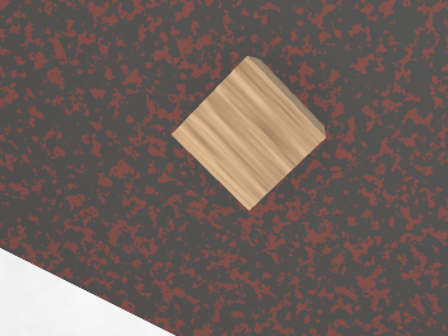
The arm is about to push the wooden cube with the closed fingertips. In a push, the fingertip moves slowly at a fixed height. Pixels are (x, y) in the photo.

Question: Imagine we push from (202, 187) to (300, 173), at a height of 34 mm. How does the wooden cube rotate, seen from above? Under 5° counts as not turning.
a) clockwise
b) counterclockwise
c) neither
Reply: b
